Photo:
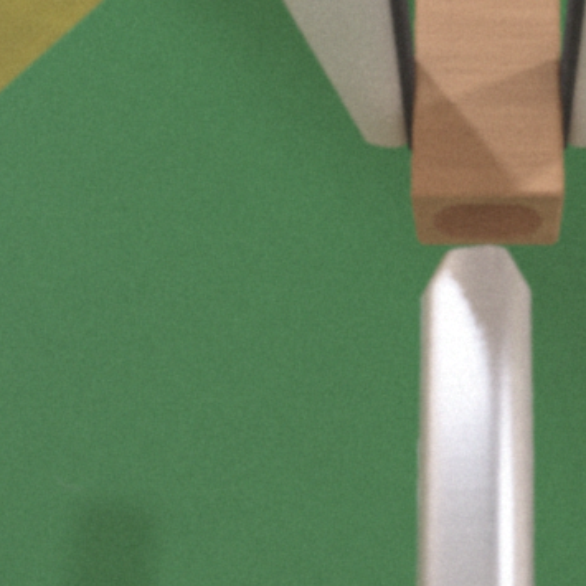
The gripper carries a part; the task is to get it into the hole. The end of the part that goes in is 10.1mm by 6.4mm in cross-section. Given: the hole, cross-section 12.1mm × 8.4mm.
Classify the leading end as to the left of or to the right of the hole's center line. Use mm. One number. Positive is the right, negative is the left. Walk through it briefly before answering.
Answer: Leading end at [476, 255], hole at [487, 221]
Gap along the axis ≈ 10.9 mm
Pushed straight in, it lands at [476, 151]
Its miss has a component of 11.2 px to the left
Scale that way ≈ 9.79 px/mm
Offset = 11.2 / 9.79 = 1.1 mm
So: -1.1

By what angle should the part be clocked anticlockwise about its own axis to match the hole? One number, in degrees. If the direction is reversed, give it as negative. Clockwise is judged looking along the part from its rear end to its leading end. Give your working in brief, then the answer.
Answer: Across its leading end, its midline runs from [445, 259] to [507, 251]
Matched to the hole, that would run from [443, 255] to [508, 255]
So it's rolled about 16° anticlockwise
So: -16

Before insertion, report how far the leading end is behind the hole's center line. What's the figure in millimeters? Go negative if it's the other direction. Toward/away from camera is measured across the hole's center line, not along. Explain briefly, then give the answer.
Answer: Leading end at [476, 255], hole at [487, 221]
Gap along the axis ≈ 10.9 mm
Pushed straight in, it lands at [476, 151]
Its miss has a component of 69.6 px toward the viewer
Scale that way ≈ 4.75 px/mm
Offset = 69.6 / 4.75 = 14.7 mm
So: -14.7
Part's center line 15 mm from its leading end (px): [475, 411]
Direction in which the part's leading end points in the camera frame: [0.00, -0.95, 0.30]
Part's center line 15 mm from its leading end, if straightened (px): [475, 411]
